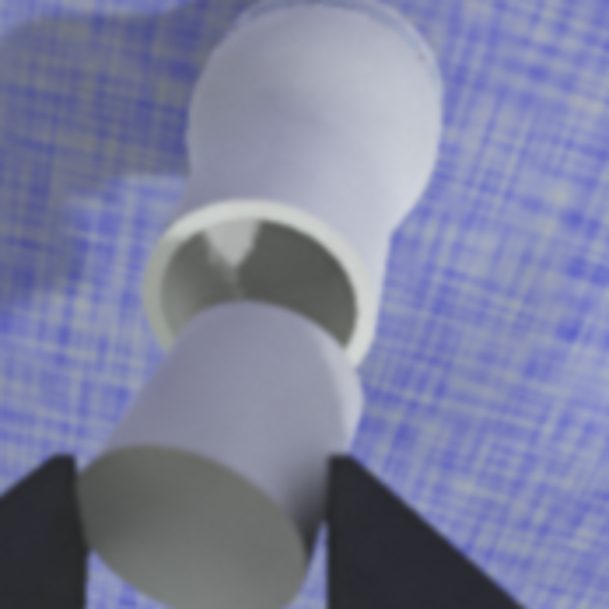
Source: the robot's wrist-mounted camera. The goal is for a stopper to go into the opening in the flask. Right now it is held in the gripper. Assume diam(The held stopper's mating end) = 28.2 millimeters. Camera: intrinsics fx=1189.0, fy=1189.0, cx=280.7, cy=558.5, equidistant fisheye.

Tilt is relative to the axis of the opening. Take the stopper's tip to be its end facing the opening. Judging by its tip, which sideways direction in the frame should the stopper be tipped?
Left
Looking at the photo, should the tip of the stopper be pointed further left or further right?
It should be pointed further left.
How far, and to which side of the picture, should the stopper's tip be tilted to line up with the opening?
8.1° to the left
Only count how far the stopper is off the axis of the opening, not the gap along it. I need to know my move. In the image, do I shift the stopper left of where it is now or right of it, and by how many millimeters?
Left of it, 4.1 mm
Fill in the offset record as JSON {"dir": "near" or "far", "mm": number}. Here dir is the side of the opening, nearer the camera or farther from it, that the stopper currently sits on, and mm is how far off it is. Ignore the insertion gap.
{"dir": "far", "mm": 1.7}
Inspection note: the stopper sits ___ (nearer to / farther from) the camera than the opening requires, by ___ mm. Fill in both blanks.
Farther from, 1.7 mm
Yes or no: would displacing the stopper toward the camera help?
Yes
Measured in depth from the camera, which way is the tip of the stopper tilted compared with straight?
Toward the camera
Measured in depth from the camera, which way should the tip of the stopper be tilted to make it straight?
Away from the camera
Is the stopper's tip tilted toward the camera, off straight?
Yes.
